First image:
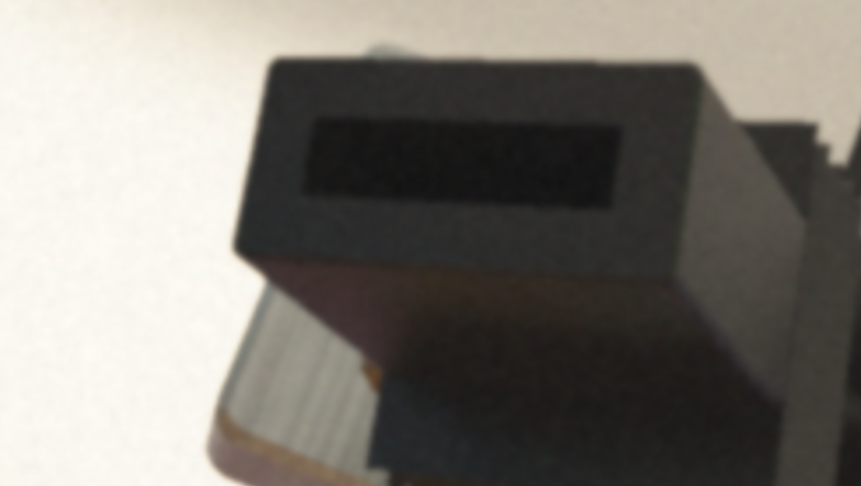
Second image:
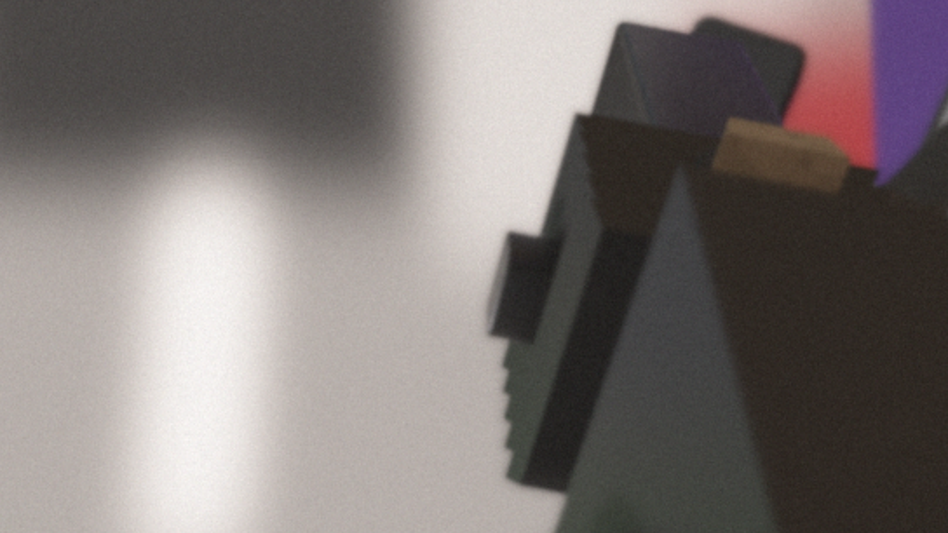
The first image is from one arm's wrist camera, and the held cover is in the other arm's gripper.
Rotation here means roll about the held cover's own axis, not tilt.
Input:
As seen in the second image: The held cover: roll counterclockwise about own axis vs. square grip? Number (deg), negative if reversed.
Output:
-13
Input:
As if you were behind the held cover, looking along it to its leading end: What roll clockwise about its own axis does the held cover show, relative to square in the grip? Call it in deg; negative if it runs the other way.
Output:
13
